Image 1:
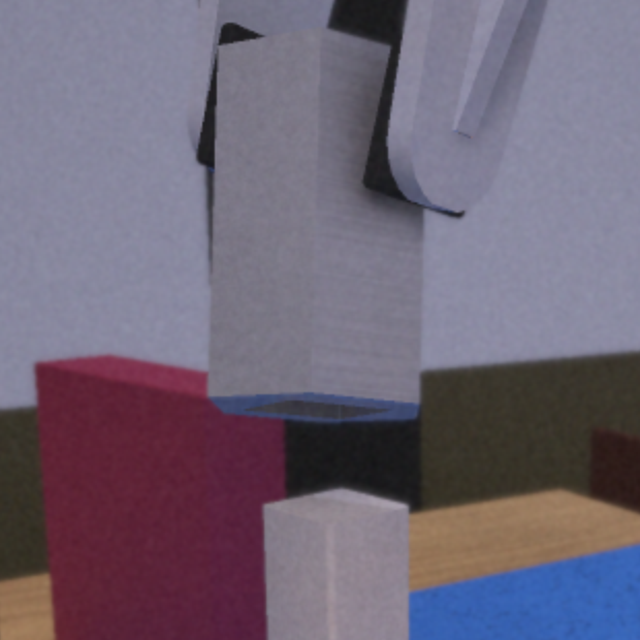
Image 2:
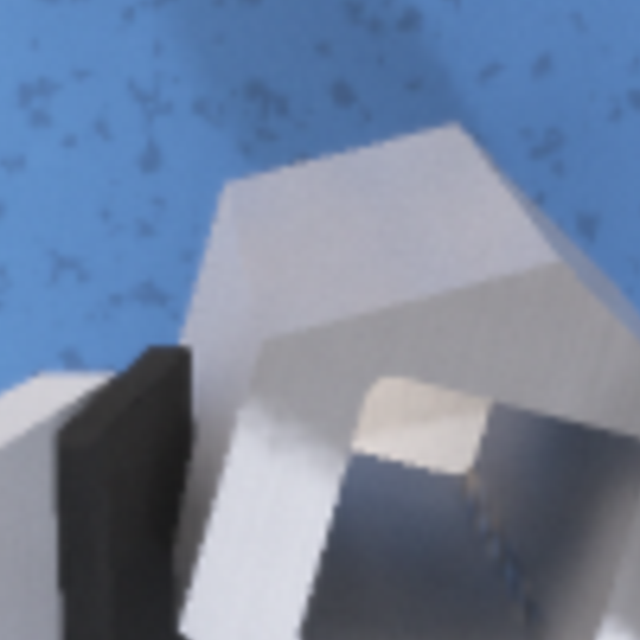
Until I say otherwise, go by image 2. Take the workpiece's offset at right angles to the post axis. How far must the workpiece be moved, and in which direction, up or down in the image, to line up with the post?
3 mm down
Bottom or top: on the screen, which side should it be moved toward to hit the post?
bottom
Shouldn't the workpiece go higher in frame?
No
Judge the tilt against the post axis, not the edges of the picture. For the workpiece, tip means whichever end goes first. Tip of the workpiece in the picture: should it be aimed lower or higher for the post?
lower
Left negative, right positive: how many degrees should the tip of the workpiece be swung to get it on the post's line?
10°
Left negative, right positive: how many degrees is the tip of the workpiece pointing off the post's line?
-10°
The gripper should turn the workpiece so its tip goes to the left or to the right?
So the tip goes to the right.
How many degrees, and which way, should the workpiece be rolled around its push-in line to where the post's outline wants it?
12° counterclockwise.
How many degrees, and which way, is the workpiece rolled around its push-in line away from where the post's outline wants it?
12° clockwise.
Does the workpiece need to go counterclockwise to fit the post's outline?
Yes
